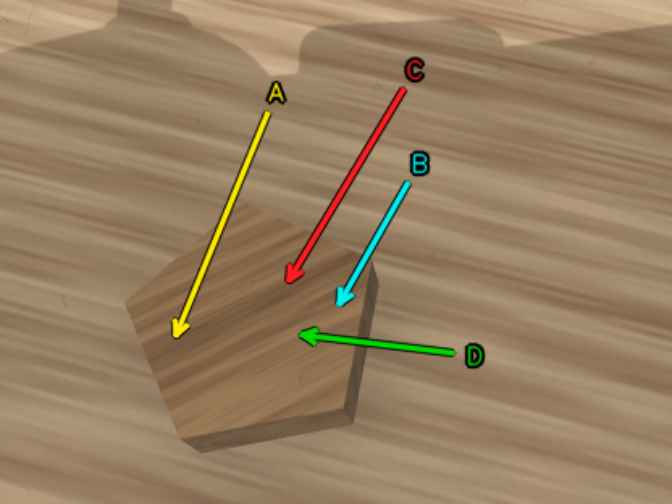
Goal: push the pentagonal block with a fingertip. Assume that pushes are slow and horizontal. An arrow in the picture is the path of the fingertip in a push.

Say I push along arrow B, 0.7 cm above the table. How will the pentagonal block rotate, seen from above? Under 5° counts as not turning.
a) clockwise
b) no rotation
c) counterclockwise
a
